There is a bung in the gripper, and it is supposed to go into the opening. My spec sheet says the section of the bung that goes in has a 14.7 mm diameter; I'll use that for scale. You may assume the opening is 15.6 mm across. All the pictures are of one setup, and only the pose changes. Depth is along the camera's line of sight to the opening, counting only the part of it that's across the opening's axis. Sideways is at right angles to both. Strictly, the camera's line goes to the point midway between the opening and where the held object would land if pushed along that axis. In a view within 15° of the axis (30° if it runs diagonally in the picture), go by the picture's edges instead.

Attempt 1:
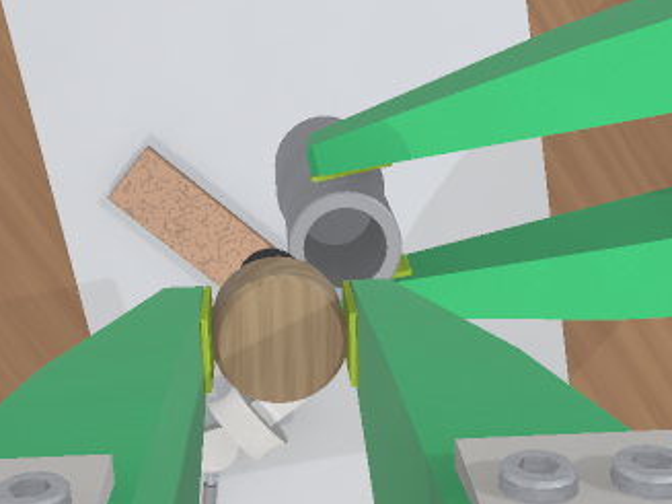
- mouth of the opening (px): [345, 248]

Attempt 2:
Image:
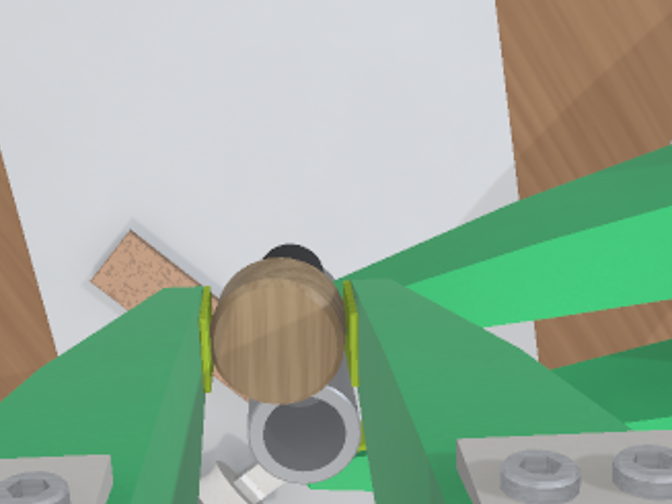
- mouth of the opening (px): [304, 434]

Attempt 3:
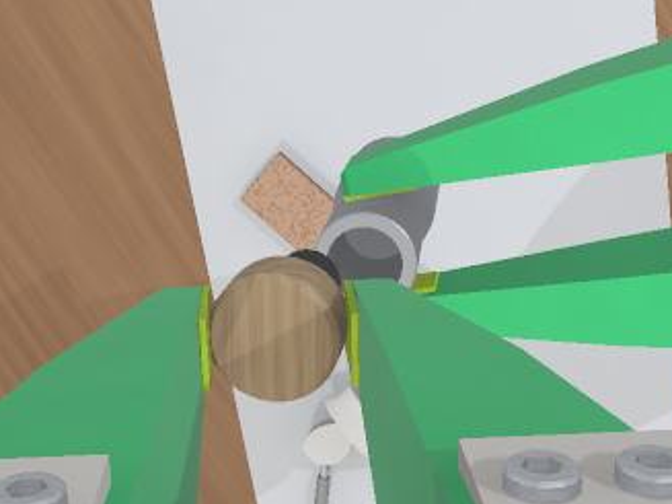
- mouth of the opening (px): [364, 264]

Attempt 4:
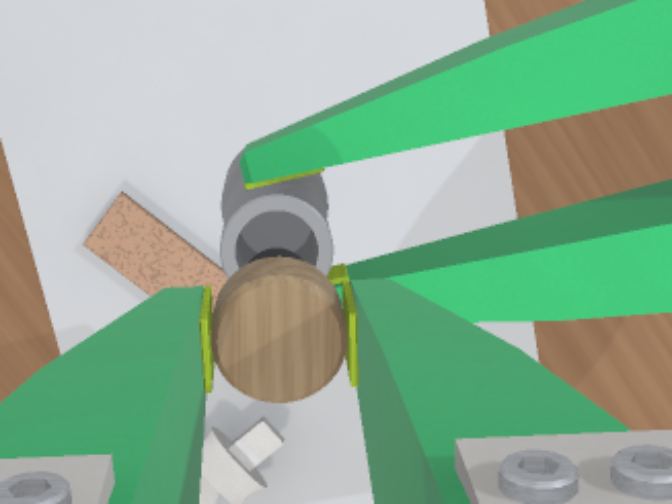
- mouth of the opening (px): [276, 251]

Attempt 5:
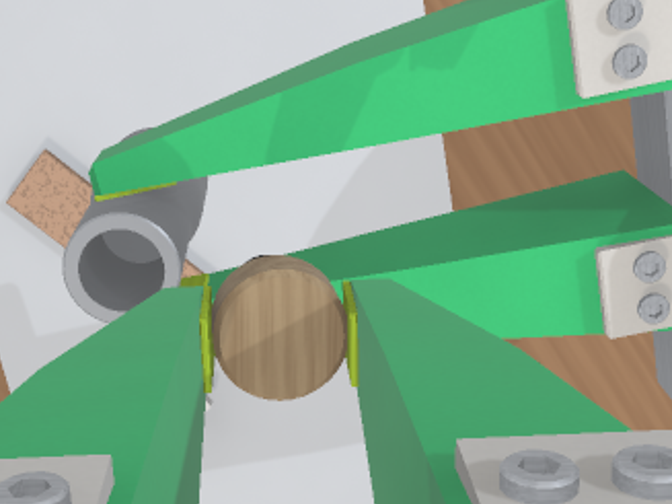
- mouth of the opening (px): [121, 270]

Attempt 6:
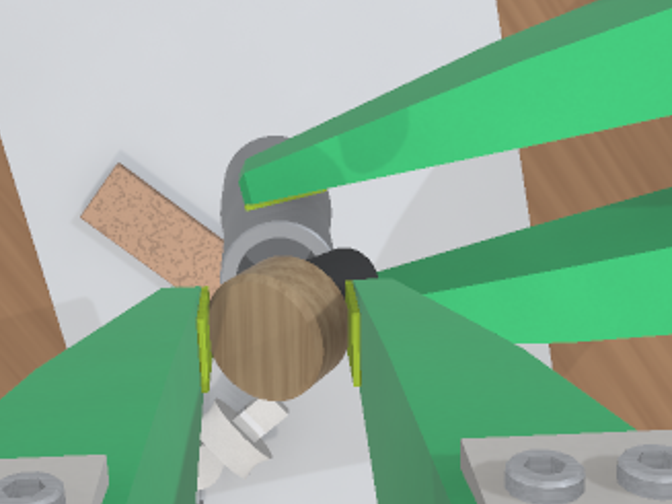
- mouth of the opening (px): [279, 279]

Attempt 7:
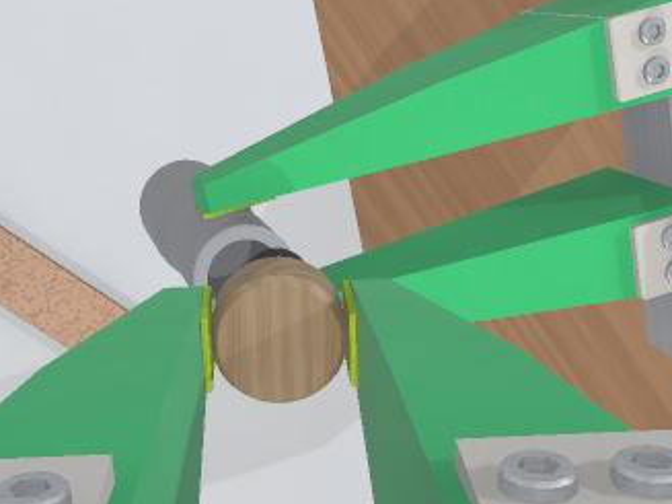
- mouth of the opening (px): [245, 277]

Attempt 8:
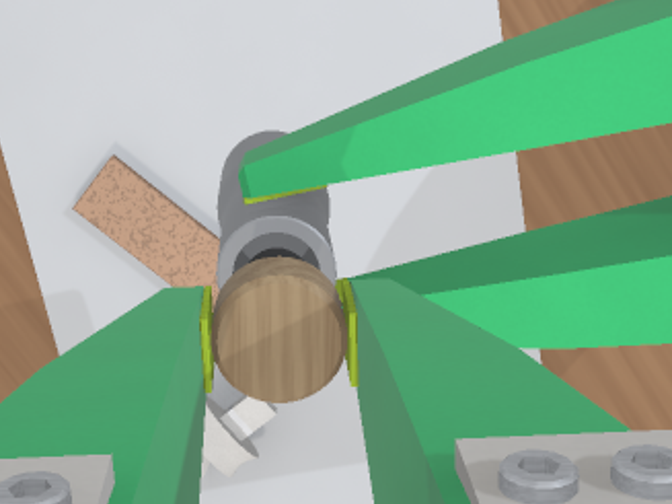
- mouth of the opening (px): [276, 275]
